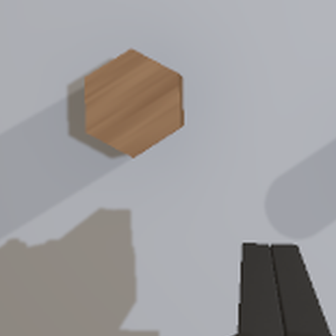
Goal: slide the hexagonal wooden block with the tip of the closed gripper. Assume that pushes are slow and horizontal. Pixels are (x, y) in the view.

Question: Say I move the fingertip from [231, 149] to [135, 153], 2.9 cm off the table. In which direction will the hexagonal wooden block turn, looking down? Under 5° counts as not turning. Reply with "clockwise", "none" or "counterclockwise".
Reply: clockwise
